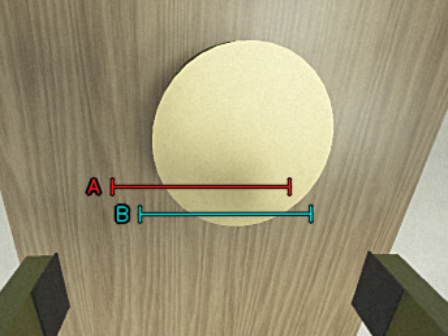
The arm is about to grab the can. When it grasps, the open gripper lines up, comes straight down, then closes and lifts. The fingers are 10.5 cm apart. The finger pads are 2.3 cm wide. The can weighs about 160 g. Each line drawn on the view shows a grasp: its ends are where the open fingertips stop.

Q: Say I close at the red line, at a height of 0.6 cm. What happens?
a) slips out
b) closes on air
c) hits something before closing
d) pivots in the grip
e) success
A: c
